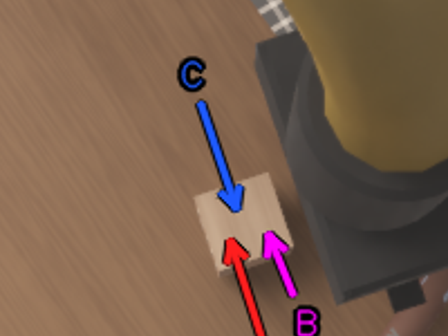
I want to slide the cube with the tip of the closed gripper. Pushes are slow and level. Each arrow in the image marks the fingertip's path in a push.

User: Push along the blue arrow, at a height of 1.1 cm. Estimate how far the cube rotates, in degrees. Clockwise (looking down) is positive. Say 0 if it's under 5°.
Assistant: 0
